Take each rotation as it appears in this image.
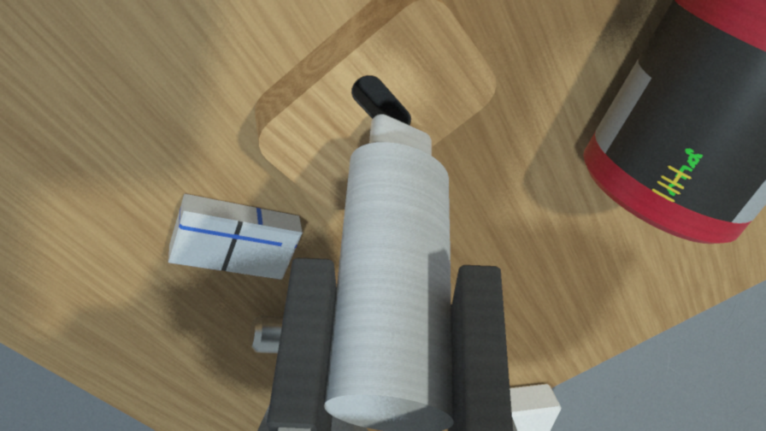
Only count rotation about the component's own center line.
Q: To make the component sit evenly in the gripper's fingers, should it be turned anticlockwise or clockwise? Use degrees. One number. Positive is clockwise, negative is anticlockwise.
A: -29
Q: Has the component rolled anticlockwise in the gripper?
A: no
